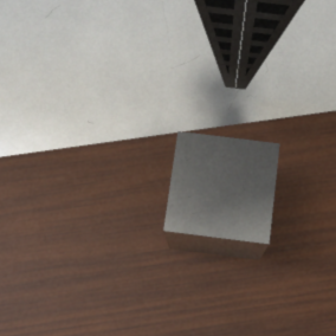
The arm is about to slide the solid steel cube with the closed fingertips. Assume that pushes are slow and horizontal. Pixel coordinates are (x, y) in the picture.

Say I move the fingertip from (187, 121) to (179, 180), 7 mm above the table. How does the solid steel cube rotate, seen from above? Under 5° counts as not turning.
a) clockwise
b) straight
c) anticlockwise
c

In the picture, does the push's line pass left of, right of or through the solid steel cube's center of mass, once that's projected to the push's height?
Left of it

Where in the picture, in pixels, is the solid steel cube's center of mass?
(221, 199)

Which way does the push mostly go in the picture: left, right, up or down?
down
